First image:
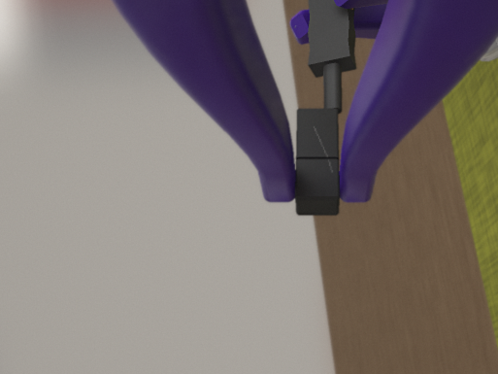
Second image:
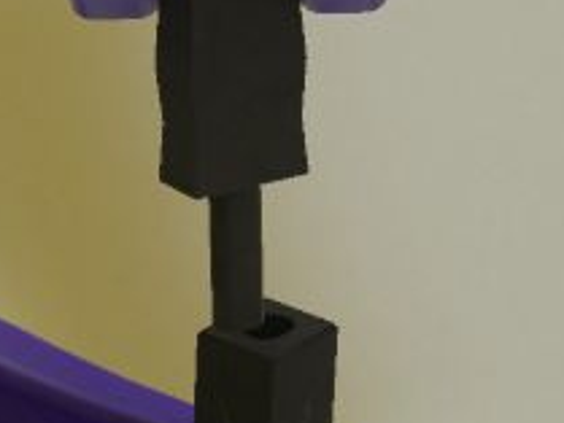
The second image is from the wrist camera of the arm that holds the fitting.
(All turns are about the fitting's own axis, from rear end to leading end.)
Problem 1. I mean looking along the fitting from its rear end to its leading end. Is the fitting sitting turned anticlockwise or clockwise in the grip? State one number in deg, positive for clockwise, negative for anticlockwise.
-31.6
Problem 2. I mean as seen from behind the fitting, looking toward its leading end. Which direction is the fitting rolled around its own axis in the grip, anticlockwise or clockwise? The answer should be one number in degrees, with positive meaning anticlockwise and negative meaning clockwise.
+31.6
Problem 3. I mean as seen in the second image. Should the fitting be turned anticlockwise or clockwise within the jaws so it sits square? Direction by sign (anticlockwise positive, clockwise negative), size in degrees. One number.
-31.6
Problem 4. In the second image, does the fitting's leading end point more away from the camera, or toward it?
away
